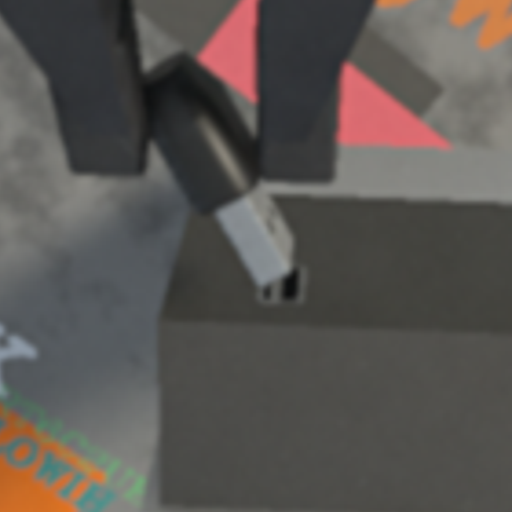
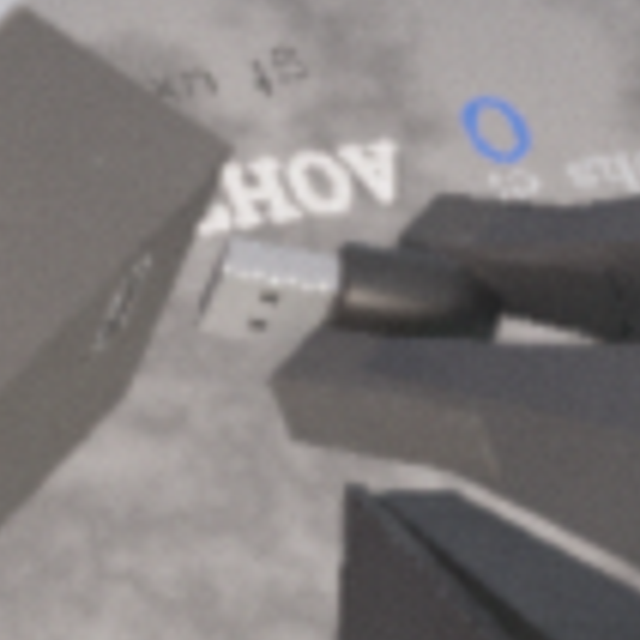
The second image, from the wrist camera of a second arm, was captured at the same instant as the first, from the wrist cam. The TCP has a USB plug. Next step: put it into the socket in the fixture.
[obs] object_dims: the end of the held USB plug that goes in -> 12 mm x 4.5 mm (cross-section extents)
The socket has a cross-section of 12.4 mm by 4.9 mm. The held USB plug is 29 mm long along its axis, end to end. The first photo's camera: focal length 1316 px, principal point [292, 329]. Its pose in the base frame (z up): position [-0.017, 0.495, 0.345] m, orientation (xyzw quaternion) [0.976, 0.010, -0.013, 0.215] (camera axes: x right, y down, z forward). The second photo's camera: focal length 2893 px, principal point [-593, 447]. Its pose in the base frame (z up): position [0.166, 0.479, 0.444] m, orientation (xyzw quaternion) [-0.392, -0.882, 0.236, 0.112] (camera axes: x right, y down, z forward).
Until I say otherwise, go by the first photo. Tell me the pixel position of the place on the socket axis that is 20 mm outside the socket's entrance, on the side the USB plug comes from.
[286, 147]

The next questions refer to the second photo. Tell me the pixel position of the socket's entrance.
[121, 305]

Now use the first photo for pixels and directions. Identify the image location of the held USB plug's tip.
[277, 262]

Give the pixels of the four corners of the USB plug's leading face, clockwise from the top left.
[264, 253], [293, 238], [290, 272], [259, 288]

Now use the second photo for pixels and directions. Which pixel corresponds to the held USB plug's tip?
[211, 284]

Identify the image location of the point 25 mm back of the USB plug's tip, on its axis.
[446, 328]

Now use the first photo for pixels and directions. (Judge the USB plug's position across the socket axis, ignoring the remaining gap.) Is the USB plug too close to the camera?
Yes.

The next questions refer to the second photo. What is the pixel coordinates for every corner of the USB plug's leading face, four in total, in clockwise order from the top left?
[227, 235], [224, 270], [196, 331], [199, 297]

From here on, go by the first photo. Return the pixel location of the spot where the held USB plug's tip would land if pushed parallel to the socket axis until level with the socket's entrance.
[275, 319]

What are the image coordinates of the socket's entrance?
[282, 283]

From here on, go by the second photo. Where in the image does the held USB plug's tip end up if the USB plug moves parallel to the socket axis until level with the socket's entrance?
[149, 241]

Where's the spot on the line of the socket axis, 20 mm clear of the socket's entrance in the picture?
[270, 409]

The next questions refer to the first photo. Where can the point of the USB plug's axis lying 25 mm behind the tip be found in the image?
[180, 96]

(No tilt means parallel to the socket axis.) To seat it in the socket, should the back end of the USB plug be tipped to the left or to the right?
right

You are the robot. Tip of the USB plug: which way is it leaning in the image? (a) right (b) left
a

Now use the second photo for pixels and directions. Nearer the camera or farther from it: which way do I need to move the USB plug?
Farther from it.

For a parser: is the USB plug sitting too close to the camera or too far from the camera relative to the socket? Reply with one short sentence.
It is too close to the camera.
